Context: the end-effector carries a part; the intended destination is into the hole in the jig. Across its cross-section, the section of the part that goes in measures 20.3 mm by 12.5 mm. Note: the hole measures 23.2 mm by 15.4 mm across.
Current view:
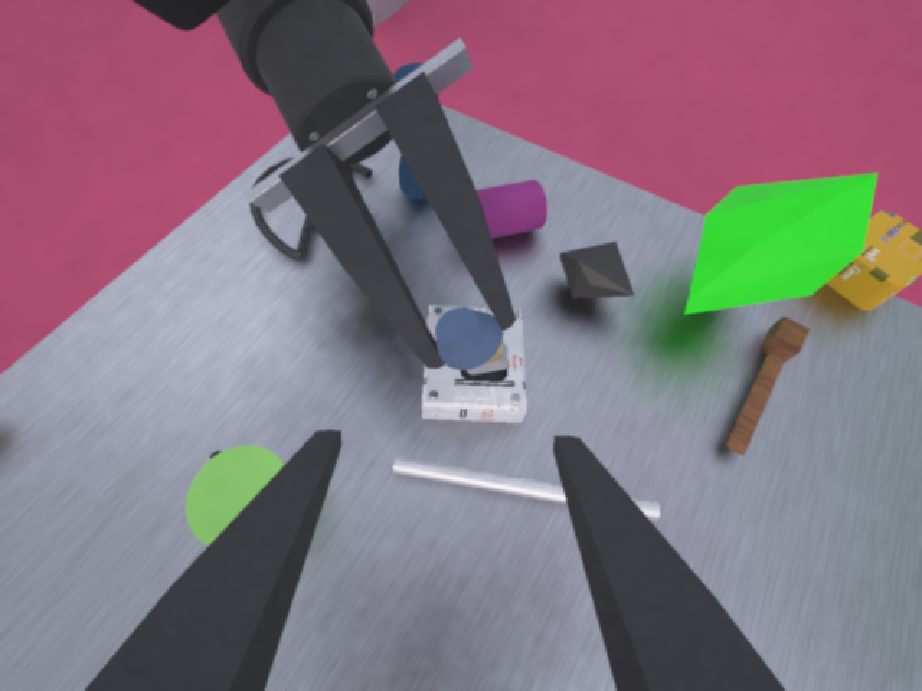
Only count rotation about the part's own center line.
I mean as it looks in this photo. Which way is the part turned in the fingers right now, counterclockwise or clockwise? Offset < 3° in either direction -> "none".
clockwise
